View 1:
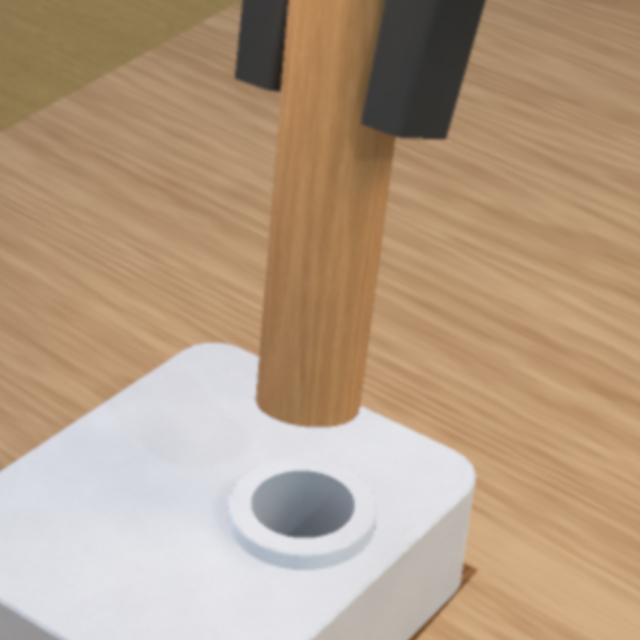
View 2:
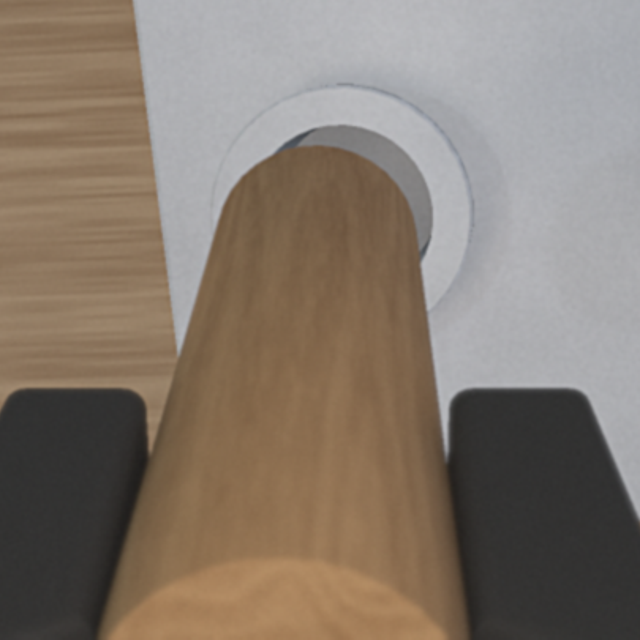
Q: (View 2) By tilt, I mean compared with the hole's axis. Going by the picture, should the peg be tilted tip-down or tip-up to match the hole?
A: tip-down
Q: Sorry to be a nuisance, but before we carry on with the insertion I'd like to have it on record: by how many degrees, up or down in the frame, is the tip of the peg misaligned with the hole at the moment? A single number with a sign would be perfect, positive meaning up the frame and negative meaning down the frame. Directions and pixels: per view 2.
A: +11°
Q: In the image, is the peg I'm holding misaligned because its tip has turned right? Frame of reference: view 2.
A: No
